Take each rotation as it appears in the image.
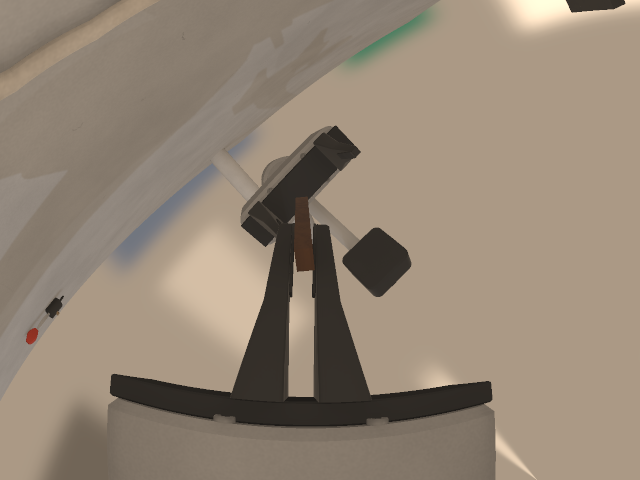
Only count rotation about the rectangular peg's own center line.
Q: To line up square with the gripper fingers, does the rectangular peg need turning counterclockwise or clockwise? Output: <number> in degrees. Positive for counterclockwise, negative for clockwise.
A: -7
